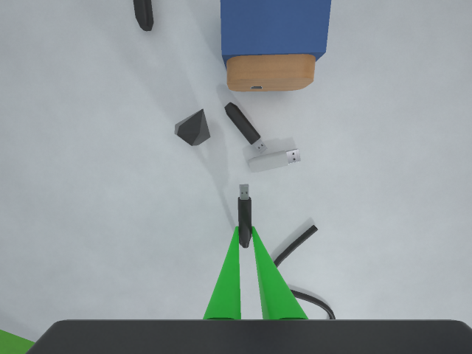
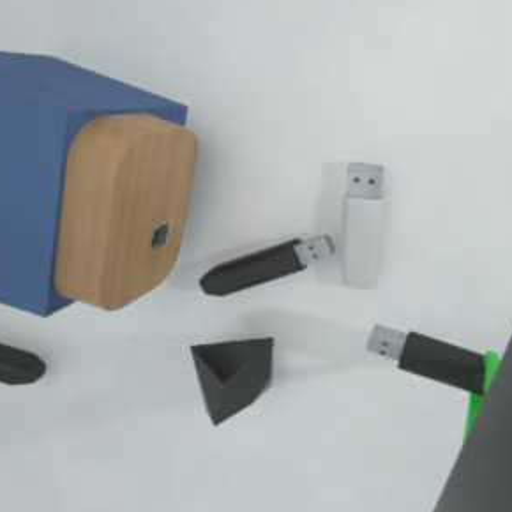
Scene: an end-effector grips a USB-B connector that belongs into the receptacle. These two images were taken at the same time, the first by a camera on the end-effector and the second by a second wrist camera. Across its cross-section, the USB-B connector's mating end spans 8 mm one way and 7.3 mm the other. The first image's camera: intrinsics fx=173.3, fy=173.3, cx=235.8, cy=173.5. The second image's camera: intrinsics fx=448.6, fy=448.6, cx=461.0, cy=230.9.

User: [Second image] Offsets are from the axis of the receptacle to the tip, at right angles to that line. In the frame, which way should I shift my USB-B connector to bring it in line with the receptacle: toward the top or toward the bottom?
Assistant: top
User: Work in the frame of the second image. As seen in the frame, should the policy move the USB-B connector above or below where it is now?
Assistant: Above
